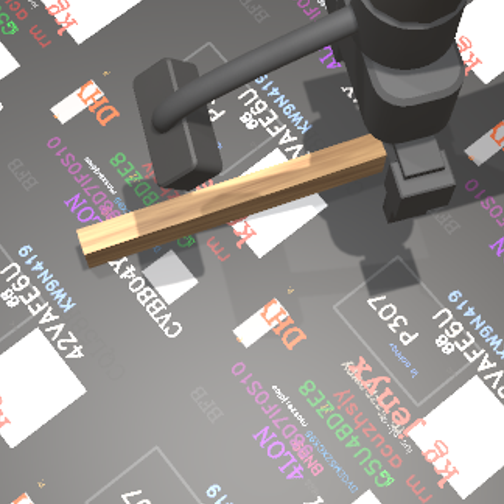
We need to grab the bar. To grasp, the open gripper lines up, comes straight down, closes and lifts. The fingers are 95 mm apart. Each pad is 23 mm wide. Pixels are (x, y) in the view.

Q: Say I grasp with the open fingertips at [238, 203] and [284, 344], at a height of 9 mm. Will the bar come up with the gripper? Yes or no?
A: No
